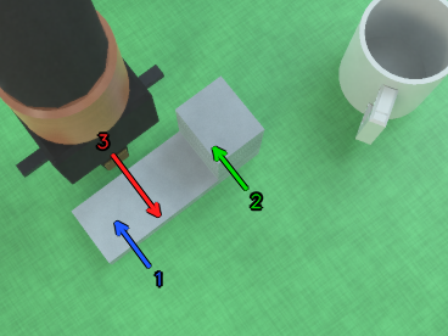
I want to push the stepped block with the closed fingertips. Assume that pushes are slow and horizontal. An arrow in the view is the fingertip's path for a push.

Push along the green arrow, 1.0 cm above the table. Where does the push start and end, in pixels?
From (246, 188) to (214, 148)

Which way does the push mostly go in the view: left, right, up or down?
up

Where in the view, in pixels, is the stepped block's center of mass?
(193, 156)

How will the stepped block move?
It slides, and turns counterclockwise by about 15° (seen from above).
